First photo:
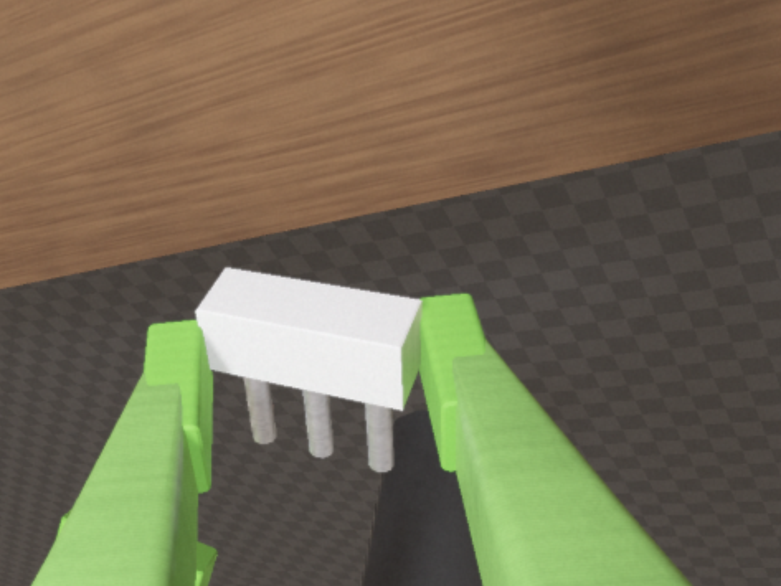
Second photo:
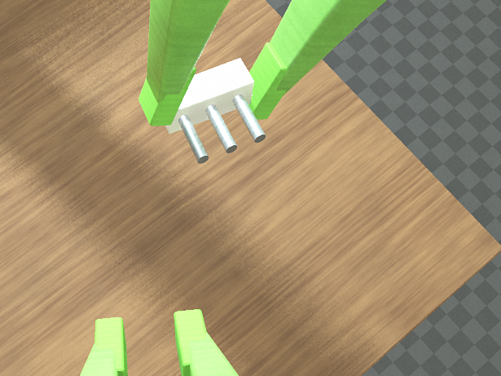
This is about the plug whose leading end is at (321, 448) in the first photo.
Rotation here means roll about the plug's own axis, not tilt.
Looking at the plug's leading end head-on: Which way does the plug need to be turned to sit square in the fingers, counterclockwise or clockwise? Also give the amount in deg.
24 deg clockwise
